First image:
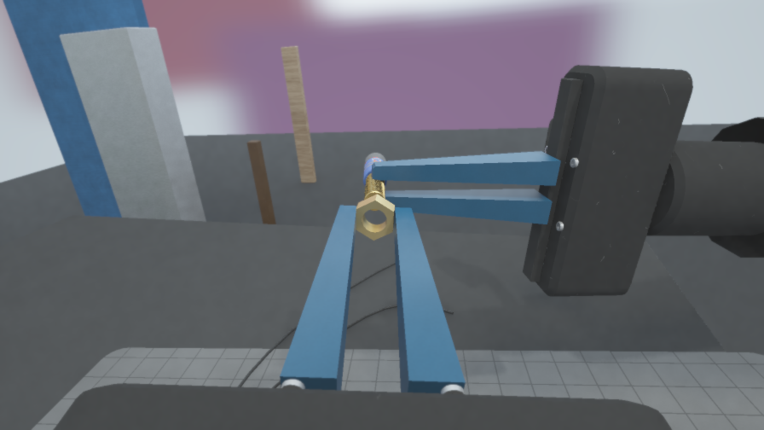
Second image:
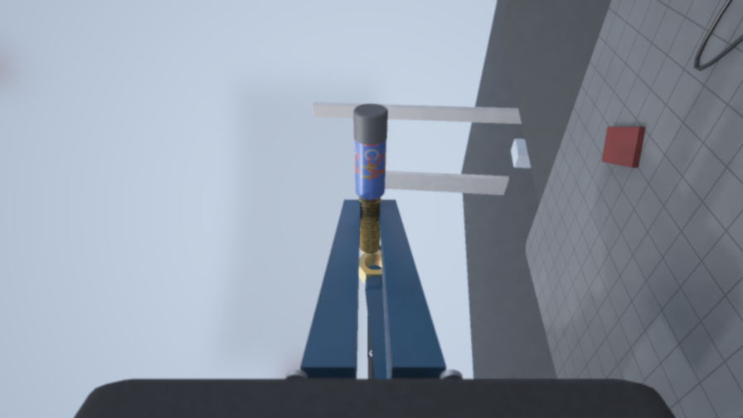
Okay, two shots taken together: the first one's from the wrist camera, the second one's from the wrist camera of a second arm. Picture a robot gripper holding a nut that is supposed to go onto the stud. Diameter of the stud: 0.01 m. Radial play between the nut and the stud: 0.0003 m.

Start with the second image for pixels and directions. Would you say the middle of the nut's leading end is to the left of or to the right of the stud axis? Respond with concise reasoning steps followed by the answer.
Leading end at x=375, y=261, stud at x=369, y=247
Gap along the axis ≈ 8.3 mm
Pushed straight on, it lands at x=375, y=249
Its miss has a component of 5.6 px to the right
Scale that way ≈ 2.08 px/mm
Offset = 5.6 / 2.08 = 2.7 mm
Answer: Right
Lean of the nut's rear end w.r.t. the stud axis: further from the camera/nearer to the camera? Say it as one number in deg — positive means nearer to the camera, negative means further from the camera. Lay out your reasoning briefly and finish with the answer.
Leading end at x=375, y=261
10 mm back along its center line: x=374, y=274
If it were straight, that would be at x=374, y=276
The difference has a component of 1.2 px further from the camera
At about 1.42 px/mm, that's 1.2 / 1.42 = 0.8 mm
Its rear end leans asin(0.8 / 10) = 5° that way, so its leading end points nearer to the camera
Answer: -5
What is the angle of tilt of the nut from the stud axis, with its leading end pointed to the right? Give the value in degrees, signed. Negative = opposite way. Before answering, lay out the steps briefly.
Leading end at x=375, y=261
10 mm back along its center line: x=374, y=274
If it were straight, that would be at x=374, y=276
The difference has a component of 0.2 px to the left
At about 1.97 px/mm, that's 0.2 / 1.97 = 0.1 mm
Its rear end leans asin(0.1 / 10) = 1° that way, so its leading end points to the right
Answer: +1
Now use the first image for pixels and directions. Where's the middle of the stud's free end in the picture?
x=374, y=201
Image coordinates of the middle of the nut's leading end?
x=376, y=213
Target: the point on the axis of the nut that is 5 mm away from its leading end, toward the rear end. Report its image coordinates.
x=375, y=217
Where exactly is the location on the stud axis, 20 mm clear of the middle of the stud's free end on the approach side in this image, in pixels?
x=374, y=217
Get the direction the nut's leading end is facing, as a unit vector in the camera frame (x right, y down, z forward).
[0.09, -0.36, 0.93]
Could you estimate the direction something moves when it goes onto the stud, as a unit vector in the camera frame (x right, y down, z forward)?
[0.00, -0.38, 0.93]
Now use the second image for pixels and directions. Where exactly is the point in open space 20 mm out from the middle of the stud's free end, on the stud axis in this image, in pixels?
x=369, y=277
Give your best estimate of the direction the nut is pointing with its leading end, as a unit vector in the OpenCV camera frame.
[0.01, -0.75, -0.66]
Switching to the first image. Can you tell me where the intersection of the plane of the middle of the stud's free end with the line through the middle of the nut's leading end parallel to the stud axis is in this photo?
x=376, y=206
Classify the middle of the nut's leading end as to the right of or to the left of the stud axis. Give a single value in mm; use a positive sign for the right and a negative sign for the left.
+0.8
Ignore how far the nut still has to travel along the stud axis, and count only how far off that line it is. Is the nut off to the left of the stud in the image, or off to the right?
It's off to the right.
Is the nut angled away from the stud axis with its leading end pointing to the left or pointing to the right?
Right
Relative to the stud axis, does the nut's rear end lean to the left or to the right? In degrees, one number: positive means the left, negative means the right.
+5
